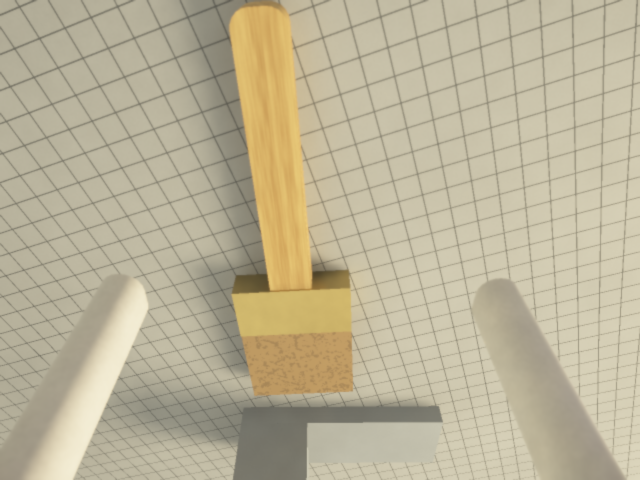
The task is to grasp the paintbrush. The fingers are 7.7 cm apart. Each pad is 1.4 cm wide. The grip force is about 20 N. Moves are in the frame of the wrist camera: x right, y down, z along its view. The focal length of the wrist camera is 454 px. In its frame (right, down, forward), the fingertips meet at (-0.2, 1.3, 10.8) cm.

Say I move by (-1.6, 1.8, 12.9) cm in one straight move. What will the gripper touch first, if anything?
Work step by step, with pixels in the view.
Path of the gripper's tip: (311, 295) to (285, 300)
Height above the table: 8.1 cm to -1.5 cm
After 11.1 cm, a finger hits the table at (374, 294).
Answer: The table
